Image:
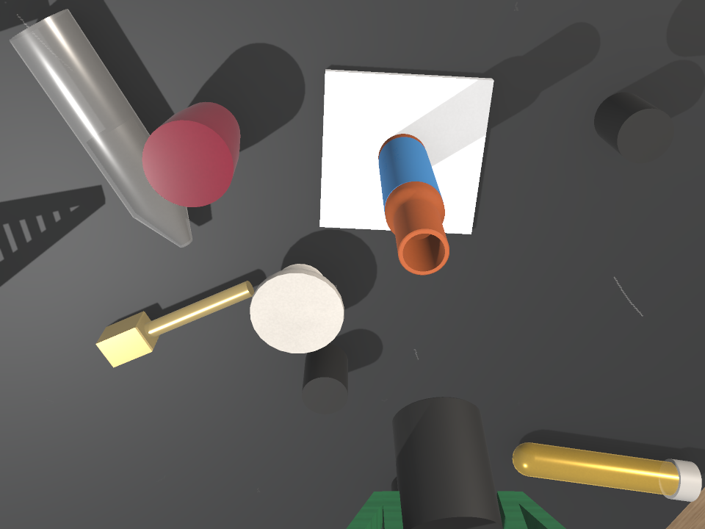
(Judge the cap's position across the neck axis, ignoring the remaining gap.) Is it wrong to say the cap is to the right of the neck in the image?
Yes

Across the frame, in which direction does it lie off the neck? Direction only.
left

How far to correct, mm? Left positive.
-4.3 mm

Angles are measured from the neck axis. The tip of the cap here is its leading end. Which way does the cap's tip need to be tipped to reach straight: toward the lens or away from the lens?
Away from the lens, by 21°.

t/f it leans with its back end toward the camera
false

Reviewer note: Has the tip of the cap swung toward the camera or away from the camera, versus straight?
The tip has swung 21° toward the camera.

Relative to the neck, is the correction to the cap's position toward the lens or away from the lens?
Toward the lens

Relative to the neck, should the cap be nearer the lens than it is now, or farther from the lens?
Nearer
